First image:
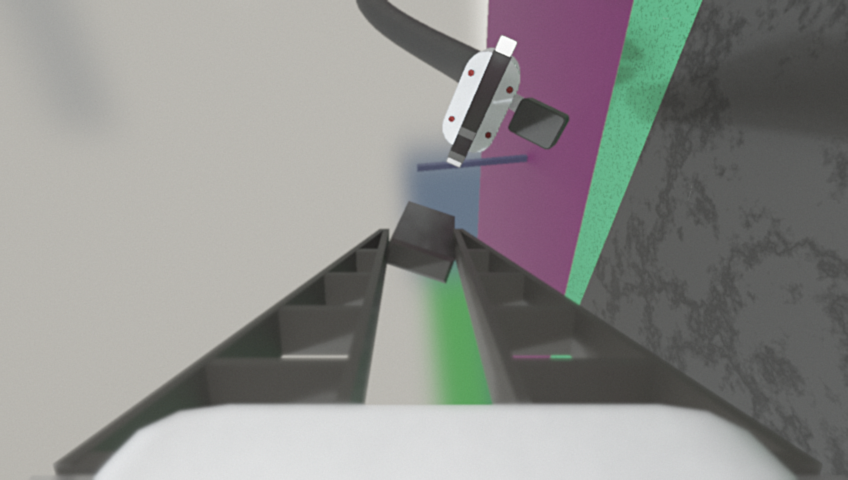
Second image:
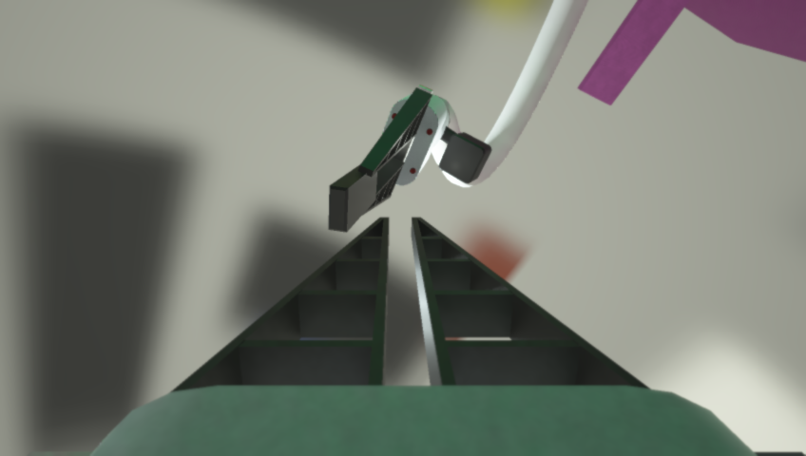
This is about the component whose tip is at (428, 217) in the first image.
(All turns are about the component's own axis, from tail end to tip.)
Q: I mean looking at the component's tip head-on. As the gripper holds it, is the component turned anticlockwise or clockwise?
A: Anticlockwise

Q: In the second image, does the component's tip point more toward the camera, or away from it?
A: Toward

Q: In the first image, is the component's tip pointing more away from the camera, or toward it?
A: Away

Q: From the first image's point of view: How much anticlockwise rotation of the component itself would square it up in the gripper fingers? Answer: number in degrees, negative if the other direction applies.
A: 17.8
